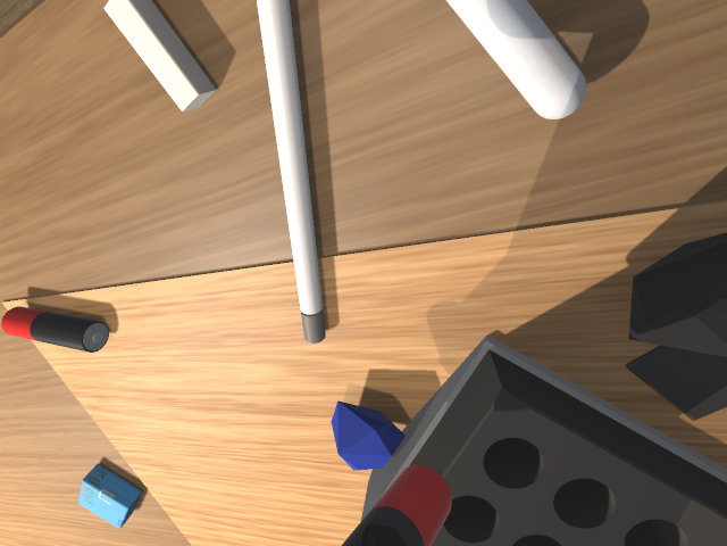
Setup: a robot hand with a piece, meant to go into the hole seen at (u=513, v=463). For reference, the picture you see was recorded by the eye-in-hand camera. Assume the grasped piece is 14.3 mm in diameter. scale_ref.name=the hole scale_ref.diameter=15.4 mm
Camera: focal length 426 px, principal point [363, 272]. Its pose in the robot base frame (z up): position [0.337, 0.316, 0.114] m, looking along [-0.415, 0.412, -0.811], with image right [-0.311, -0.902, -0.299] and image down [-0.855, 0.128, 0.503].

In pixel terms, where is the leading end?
[424, 492]
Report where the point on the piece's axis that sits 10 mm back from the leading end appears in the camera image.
[409, 515]
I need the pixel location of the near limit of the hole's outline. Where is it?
[509, 437]
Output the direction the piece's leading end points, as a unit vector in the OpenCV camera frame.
[0.48, -0.08, 0.87]
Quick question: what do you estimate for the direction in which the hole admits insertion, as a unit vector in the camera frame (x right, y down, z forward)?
[0.14, -0.22, 0.97]
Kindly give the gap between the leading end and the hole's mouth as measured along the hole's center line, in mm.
11 mm
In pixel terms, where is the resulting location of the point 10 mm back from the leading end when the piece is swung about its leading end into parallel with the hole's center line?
[424, 523]
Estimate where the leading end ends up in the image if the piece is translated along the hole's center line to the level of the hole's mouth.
[424, 463]
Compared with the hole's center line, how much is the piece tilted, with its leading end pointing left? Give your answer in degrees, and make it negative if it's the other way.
-19
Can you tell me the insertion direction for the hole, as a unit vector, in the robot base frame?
[-0.26, 0.24, -0.94]
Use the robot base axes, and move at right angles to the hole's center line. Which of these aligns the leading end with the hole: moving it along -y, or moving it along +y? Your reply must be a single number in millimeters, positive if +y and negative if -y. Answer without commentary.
-22
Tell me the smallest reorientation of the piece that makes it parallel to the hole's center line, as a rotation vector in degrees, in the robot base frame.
[18, -11, -8]
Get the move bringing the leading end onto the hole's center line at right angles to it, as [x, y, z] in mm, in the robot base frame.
[-4.1, -22.4, -4.7]
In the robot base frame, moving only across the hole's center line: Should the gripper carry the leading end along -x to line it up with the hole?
Yes
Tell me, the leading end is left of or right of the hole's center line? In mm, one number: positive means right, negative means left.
-23
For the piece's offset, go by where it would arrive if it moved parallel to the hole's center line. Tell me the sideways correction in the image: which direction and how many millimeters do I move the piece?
Right, 23 mm
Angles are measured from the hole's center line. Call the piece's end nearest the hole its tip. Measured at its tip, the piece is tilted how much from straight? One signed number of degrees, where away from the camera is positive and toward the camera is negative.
+10°
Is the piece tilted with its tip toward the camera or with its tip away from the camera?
It's tilted 10° with its tip away from the camera.
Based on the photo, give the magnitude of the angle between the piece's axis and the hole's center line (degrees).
22°
